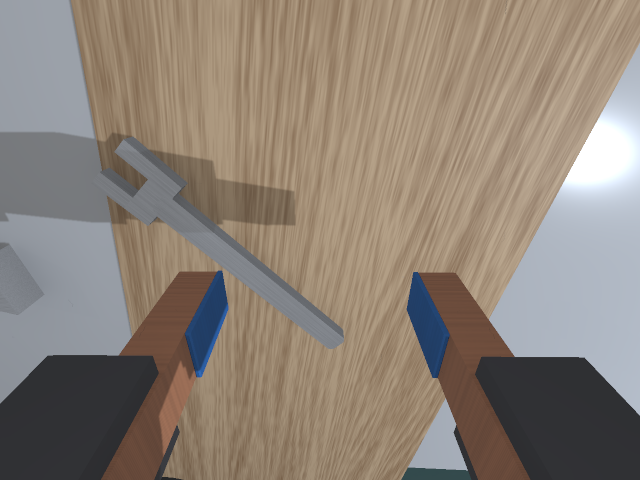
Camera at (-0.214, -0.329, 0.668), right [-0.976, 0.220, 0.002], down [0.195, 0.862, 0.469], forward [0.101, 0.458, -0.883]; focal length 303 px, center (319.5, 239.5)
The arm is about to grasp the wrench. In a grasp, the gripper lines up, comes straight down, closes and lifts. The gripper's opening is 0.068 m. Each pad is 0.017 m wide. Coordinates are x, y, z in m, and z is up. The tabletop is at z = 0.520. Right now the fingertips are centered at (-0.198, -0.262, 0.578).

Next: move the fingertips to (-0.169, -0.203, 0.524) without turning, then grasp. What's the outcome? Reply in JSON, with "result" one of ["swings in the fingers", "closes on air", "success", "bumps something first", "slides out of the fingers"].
{"result": "success"}
